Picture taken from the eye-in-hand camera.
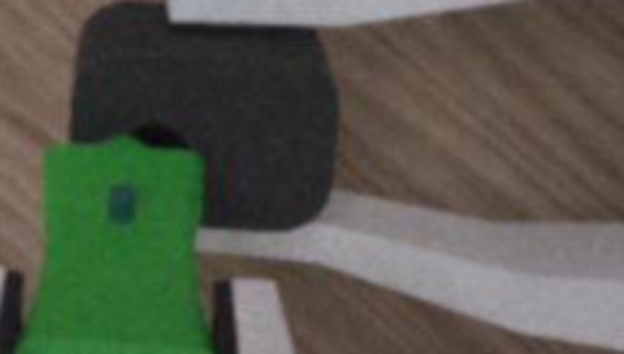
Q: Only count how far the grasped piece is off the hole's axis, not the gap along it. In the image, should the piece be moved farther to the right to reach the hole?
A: Yes
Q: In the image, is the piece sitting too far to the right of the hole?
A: No
